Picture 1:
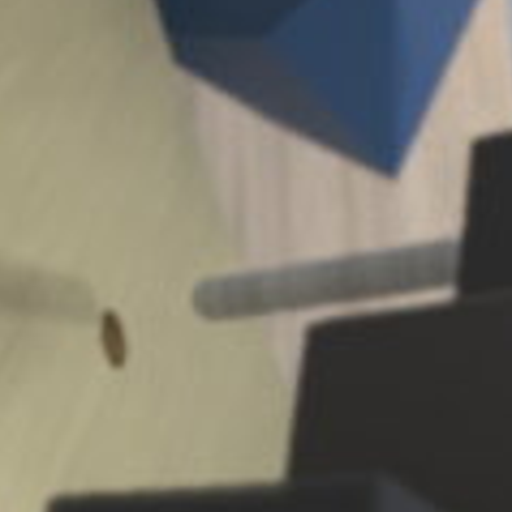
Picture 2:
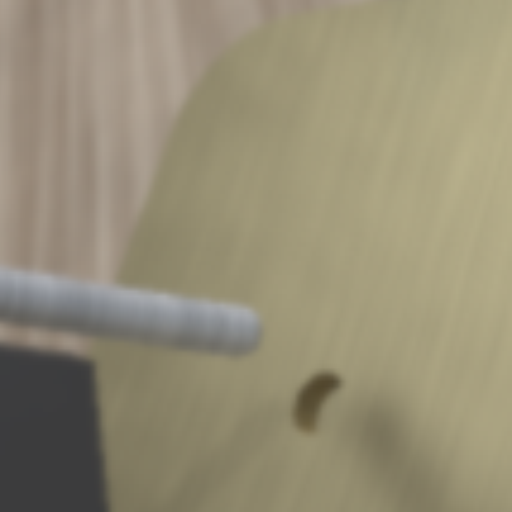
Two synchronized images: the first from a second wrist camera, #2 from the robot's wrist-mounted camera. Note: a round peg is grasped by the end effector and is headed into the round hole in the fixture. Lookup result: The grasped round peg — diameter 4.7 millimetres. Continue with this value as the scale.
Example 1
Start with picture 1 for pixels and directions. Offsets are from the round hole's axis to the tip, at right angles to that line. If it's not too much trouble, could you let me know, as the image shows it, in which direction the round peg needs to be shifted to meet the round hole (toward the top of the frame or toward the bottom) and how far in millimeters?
Toward the bottom of the frame, 2.5 mm
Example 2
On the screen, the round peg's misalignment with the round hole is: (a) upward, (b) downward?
(a) upward
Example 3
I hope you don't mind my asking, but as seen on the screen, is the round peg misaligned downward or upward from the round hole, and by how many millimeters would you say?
Upward, 2.5 mm
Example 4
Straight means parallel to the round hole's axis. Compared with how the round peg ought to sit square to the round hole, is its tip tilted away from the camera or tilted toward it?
Away from the camera
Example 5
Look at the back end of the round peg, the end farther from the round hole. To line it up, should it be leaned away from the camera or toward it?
Away
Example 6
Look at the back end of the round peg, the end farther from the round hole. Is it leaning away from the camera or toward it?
Toward it
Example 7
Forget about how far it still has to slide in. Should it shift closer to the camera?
Yes
